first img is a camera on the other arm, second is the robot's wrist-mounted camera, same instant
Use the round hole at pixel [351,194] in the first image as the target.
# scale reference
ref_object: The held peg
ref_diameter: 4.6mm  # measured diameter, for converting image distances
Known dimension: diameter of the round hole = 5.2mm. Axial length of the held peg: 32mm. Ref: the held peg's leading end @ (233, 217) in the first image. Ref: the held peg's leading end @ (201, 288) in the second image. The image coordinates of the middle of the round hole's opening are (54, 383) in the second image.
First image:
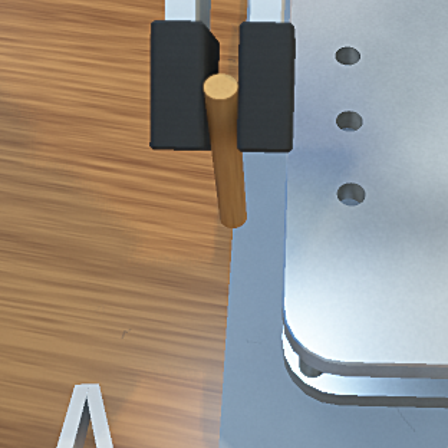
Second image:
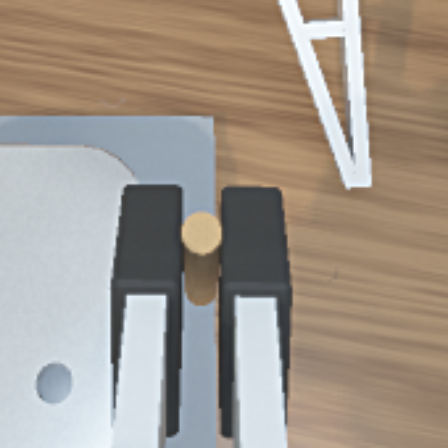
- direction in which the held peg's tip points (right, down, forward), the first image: [0.02, 0.53, 0.85]
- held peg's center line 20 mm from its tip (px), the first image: (226, 142)
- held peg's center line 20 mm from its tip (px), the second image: (201, 256)

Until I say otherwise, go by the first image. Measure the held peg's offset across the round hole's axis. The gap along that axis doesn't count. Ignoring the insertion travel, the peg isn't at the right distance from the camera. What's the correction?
Move it farther from the camera.
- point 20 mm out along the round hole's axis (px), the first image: (359, 123)

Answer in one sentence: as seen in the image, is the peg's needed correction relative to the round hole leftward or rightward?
Its needed correction is rightward.

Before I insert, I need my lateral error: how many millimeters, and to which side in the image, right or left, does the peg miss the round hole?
20.6 mm, left

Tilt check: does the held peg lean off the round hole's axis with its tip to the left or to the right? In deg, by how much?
0.0°
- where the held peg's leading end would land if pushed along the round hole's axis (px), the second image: (200, 299)
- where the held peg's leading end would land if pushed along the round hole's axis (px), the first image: (235, 243)
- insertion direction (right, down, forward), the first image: [0.02, 0.53, 0.85]
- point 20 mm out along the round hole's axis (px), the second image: (36, 363)
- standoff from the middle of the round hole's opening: 8.3 mm

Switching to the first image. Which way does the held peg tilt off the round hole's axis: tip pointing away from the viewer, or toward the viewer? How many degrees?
0.0°

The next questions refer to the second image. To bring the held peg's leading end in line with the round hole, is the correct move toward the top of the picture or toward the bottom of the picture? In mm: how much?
10.8 mm down
